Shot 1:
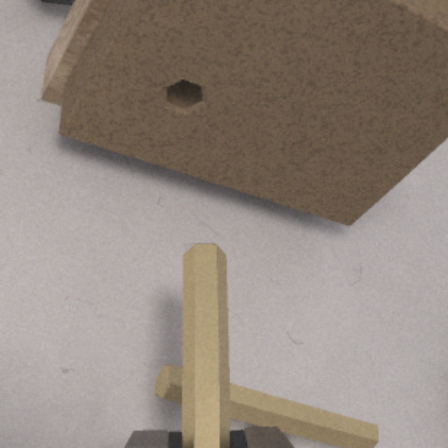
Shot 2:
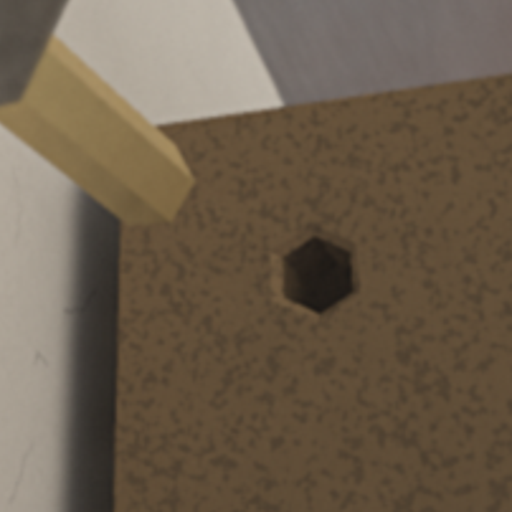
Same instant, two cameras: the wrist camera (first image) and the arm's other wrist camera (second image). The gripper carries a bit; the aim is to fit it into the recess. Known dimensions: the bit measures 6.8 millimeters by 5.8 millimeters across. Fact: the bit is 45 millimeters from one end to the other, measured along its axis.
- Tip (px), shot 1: (204, 252)
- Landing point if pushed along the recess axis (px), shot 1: (198, 112)
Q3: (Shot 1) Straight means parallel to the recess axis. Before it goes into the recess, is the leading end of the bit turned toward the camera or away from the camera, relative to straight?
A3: toward
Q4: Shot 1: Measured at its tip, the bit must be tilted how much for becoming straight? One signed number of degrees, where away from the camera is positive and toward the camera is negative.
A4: +2°
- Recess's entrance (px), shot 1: (184, 97)
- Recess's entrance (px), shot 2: (314, 271)
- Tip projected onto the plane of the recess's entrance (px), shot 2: (290, 318)
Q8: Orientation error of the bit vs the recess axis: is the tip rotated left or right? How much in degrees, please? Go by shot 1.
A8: Right, 1°
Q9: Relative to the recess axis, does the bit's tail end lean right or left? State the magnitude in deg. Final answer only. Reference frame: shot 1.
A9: Left, 1°
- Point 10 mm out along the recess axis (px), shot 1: (185, 139)
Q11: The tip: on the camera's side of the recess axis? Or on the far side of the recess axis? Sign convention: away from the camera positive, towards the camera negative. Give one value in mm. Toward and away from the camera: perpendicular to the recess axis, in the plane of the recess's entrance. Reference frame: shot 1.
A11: 4
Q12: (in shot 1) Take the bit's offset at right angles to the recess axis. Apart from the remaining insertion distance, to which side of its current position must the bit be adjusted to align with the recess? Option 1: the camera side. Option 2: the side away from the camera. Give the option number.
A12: 1
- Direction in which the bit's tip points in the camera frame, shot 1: [0.03, -0.83, 0.56]
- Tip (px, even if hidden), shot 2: (154, 187)
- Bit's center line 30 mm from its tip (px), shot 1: (206, 437)
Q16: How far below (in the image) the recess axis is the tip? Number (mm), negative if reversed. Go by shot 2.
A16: 4
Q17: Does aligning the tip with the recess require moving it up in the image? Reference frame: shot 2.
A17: Yes
